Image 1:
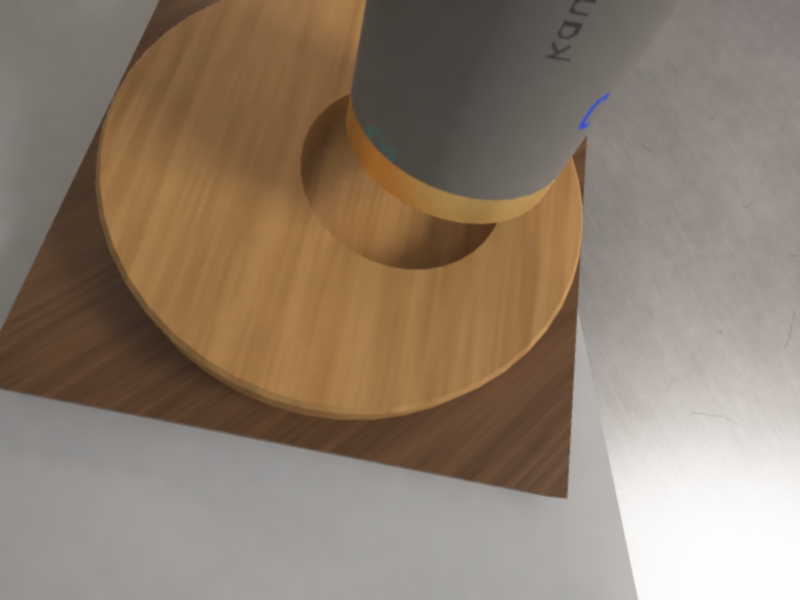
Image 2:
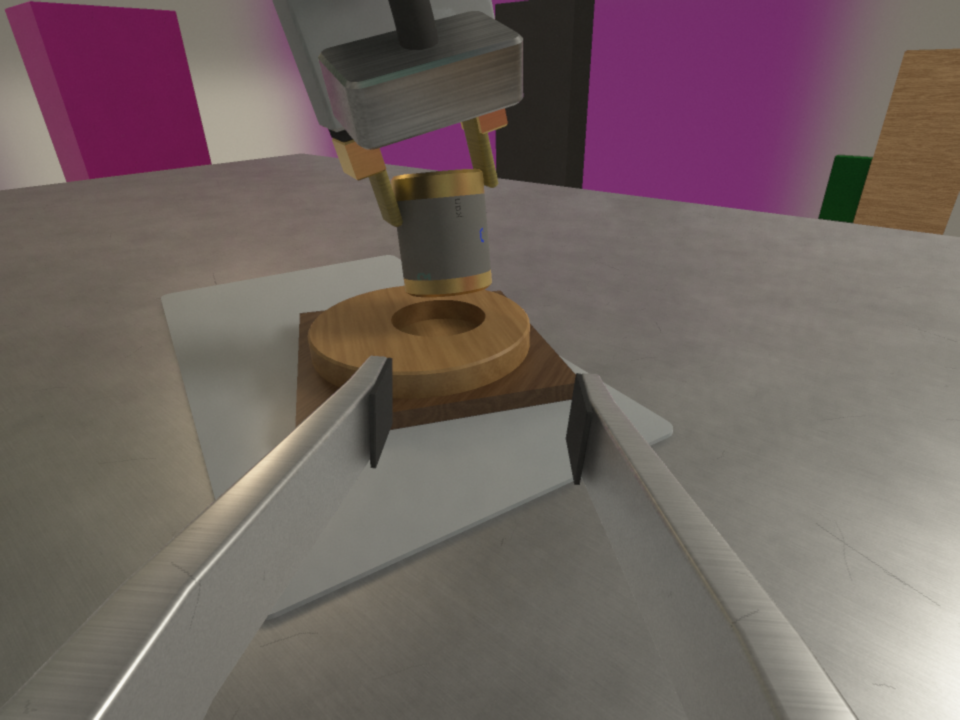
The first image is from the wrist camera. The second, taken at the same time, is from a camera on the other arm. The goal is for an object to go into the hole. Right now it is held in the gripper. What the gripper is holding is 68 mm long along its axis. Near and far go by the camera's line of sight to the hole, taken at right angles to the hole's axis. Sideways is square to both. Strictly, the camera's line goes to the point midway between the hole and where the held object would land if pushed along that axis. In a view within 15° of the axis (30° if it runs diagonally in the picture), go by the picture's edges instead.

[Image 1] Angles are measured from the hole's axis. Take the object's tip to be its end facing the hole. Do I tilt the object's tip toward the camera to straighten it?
No.
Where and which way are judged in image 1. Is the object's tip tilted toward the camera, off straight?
Yes.
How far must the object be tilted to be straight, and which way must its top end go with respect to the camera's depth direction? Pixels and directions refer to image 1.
11 degrees, top end toward the camera
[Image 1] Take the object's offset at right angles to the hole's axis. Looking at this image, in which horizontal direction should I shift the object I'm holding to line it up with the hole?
To the left.
